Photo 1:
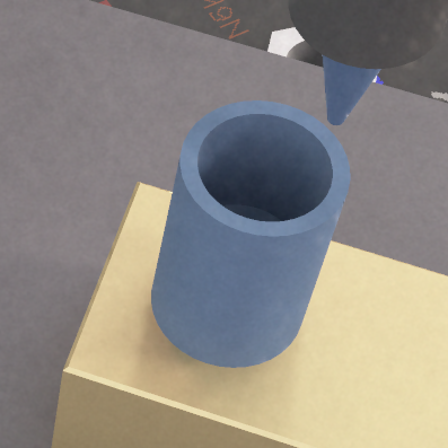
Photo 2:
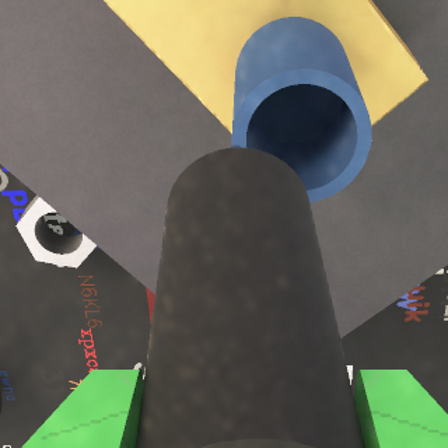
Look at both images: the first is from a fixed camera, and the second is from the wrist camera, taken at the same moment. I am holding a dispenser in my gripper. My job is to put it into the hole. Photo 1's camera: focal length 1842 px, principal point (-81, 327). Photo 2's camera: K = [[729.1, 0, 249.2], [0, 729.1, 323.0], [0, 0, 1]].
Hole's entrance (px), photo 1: (265, 166)
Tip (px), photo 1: (335, 118)
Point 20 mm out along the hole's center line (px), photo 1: (295, 59)
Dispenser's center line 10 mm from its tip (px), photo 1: (350, 66)
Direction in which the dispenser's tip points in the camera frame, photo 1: [0.02, 0.52, 0.85]
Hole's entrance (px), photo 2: (301, 139)
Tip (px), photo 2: (235, 151)
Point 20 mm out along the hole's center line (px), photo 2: (310, 199)
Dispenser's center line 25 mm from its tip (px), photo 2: (239, 234)
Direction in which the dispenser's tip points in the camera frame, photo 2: [-0.03, -0.58, 0.81]
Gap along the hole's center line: 3.5 mm
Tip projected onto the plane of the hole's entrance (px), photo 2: (236, 142)
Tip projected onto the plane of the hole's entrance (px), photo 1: (330, 136)
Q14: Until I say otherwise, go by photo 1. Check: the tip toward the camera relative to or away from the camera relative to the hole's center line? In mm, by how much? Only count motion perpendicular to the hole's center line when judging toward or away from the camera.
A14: 7.3 mm away
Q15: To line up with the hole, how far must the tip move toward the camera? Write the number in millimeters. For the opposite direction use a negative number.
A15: 7.3
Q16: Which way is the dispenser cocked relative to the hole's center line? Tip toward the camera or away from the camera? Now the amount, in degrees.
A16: 1° away
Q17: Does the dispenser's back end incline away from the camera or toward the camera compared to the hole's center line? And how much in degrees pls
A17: 1° toward
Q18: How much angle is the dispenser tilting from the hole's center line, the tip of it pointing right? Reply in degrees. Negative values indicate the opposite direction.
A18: 1
